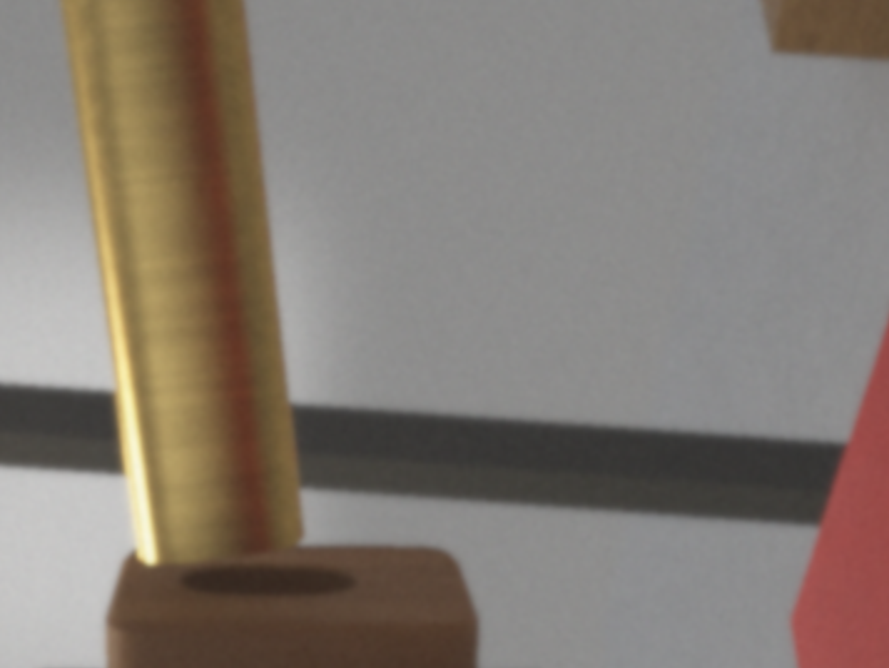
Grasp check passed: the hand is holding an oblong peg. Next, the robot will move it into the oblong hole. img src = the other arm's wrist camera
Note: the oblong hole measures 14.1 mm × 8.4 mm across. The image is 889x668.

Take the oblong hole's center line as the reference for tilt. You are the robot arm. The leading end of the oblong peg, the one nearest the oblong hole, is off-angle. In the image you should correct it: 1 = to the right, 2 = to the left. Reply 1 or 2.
2

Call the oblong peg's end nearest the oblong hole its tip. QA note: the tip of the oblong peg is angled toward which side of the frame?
Right

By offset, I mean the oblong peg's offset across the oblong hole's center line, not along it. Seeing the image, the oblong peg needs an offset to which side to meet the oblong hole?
The right
